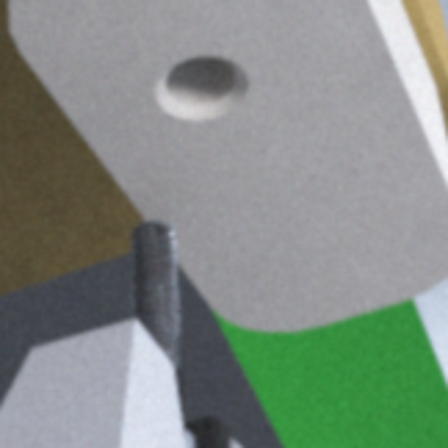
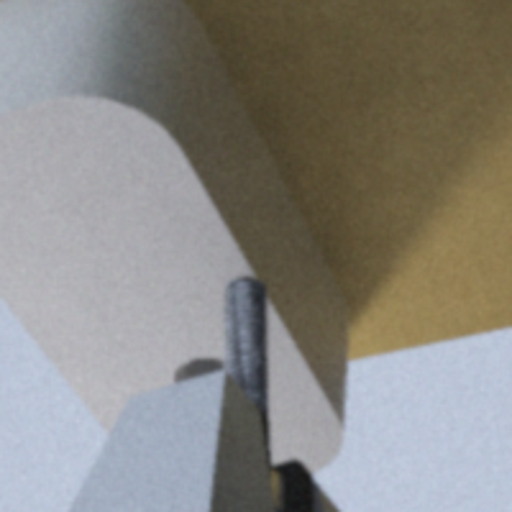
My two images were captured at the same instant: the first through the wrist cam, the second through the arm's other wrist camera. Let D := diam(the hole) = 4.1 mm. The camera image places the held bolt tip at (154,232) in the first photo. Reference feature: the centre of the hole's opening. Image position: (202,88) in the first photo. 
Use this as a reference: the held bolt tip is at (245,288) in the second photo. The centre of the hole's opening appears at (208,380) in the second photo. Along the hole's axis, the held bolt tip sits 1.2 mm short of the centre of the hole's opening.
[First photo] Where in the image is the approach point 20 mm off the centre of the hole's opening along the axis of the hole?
(242,386)
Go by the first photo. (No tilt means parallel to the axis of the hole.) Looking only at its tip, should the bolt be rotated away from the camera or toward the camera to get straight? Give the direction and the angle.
Toward the camera, 4°
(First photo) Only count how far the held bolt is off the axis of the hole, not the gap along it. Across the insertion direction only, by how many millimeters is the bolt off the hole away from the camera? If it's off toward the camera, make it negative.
+11 mm
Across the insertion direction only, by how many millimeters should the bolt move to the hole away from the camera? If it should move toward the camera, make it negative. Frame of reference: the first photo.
-11 mm
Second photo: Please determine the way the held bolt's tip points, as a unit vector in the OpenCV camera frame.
[-0.01, -0.86, 0.51]
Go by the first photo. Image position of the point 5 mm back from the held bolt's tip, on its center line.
(154,295)
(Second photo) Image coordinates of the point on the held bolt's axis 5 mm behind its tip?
(246,346)
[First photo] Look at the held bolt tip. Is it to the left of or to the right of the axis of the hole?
Left
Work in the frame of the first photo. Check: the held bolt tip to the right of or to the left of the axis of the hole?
Left
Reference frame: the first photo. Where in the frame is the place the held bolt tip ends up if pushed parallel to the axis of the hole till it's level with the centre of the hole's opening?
(152,217)
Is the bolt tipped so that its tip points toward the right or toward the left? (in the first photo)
Its tip points toward the right.
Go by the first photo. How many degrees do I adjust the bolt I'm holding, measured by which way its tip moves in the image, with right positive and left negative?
-5°
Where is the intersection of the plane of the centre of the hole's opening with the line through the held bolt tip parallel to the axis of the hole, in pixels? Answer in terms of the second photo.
(247,275)
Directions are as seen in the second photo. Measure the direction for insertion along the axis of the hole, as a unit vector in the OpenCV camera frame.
[0.08, -0.82, 0.56]
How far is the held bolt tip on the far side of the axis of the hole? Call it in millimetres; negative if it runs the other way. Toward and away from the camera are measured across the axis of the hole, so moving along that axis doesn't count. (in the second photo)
-12
